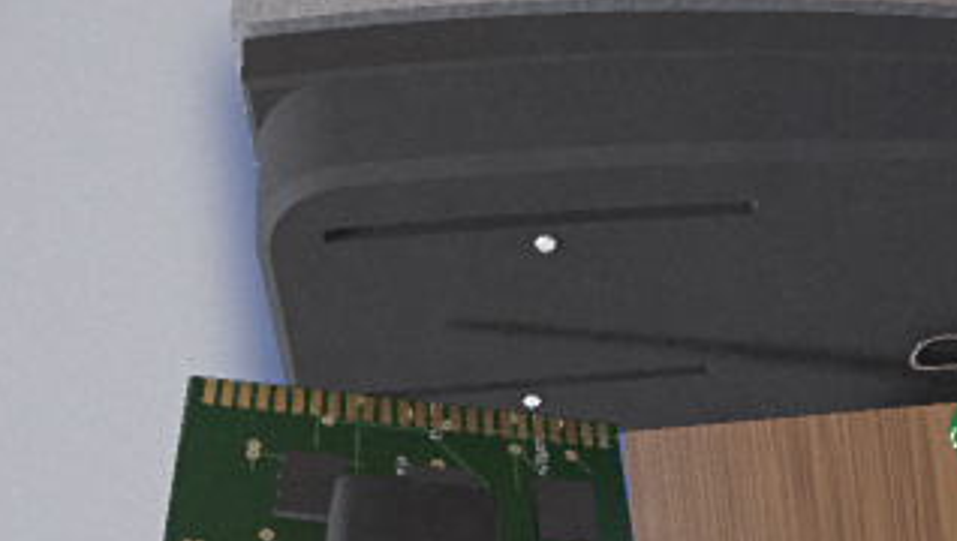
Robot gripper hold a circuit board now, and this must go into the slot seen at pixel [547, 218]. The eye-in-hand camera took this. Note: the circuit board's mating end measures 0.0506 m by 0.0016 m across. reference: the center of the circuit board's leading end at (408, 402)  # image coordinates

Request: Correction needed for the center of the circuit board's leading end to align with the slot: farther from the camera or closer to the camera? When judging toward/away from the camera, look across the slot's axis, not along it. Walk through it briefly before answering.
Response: Leading end at (408, 402), slot at (547, 218)
Gap along the axis ≈ 13.6 mm
Pushed straight in, it lands at (399, 314)
Its miss has a component of 71.6 px farther from the camera
Scale that way ≈ 5.77 px/mm
Offset = 71.6 / 5.77 = 12.4 mm
Answer: Closer

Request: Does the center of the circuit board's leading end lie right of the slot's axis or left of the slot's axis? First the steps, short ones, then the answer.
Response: Leading end at (408, 402), slot at (547, 218)
Gap along the axis ≈ 13.6 mm
Pushed straight in, it lands at (399, 314)
Its miss has a component of 162.2 px left
Scale that way ≈ 8.42 px/mm
Offset = 162.2 / 8.42 = 19.3 mm
Answer: Left

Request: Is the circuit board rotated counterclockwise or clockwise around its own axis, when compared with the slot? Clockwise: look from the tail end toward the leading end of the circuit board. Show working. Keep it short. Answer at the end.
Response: Across its leading end, its midline runs from (194, 378) to (609, 426)
Matched to the slot, that would run from (198, 409) to (619, 397)
So it's rolled about 13° clockwise
Answer: Clockwise

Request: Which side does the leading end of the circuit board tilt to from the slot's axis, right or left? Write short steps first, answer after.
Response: Leading end at (408, 402)
10 mm back along its center line: (408, 473)
If it were straight, that would be at (415, 475)
The difference has a component of 6.0 px left
At about 9.05 px/mm, that's 6.0 / 9.05 = 0.7 mm
Its tail end leans asin(0.7 / 10) = 4° that way, so its leading end points right
Answer: Right

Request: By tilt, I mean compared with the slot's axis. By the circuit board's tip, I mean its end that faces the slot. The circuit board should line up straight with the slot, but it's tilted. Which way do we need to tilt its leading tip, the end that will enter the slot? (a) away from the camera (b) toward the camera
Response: b

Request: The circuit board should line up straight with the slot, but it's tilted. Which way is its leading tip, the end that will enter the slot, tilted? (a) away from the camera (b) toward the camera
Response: a
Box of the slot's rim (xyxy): [323, 201, 758, 243]
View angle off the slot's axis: 45°
